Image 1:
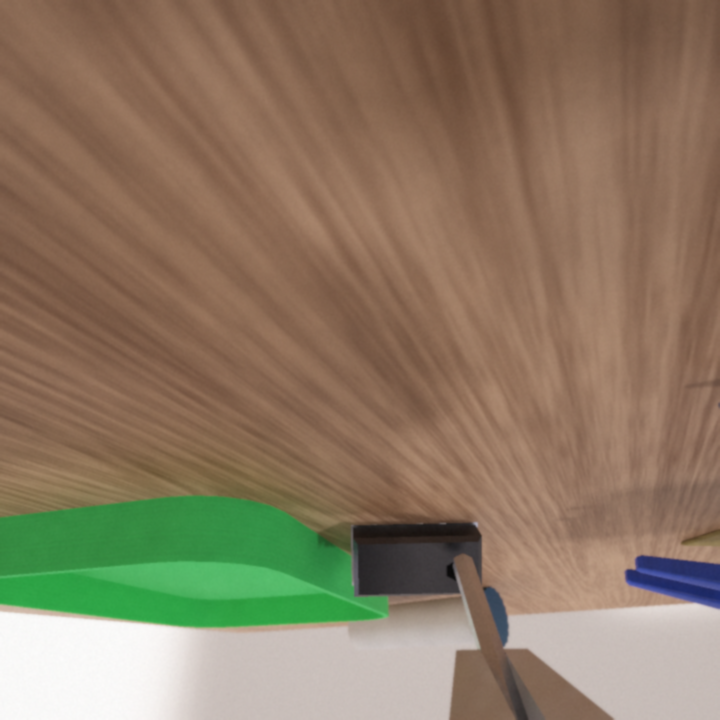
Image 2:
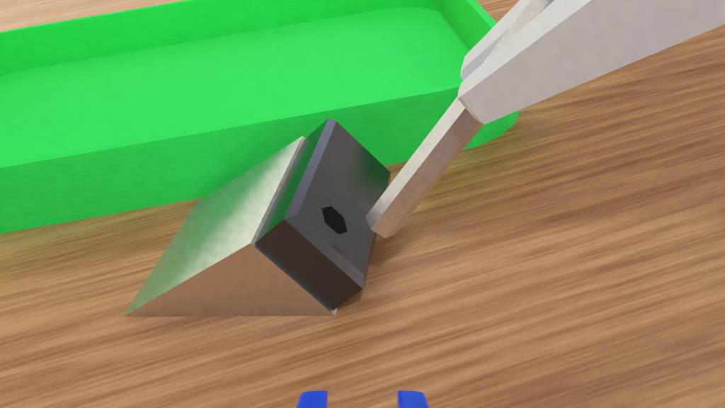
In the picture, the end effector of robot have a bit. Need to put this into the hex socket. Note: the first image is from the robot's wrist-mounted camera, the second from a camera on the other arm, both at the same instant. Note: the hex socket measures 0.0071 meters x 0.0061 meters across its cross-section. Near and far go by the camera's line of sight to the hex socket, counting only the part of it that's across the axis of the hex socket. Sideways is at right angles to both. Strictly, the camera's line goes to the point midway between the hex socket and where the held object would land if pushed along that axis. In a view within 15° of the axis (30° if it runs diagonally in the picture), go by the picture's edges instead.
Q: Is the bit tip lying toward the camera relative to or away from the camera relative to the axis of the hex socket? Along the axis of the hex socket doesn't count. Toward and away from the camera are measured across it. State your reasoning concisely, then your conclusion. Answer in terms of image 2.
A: Image 2: tip at (379, 226), hex socket at (334, 220)
Image 1: tip at (462, 561), hex socket at (455, 570)
Let g be the gap along the axis, d the offset away from image 2's camera, and s the offset downward in image 2
s ≈ 6.4 mm
In image 2 it looks 5.9 mm out along the axis: 0.86 g + 0.5 d - 0.01 s = 5.9
In image 1 it looks -1.8 mm out along the axis: 0.51 g - 0.56 d - 0.66 s = -1.8
Solving: g = 6.2 mm, d = 1.3 mm
So: Away
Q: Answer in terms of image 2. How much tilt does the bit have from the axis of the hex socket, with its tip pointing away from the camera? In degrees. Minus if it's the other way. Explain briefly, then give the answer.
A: If it were straight, the bit would be seen about 62° from end-on
It's seen about 58° from end-on
Its back end leans 62 - 58 = 4° toward the camera, so its tip points away from the camera
So: 4
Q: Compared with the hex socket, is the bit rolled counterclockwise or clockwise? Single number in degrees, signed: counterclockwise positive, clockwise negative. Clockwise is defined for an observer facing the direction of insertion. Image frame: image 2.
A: 0
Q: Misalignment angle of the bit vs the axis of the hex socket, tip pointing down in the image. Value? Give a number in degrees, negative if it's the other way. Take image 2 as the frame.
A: 12
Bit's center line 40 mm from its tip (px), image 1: (499, 678)
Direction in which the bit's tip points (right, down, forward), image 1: [-0.02, -0.30, 0.95]
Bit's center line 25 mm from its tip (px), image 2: (453, 132)
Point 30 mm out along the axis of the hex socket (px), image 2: (448, 128)
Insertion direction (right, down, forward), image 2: [-0.69, 0.55, 0.47]
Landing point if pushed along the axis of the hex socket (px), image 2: (357, 243)
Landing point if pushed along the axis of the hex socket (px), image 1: (458, 552)
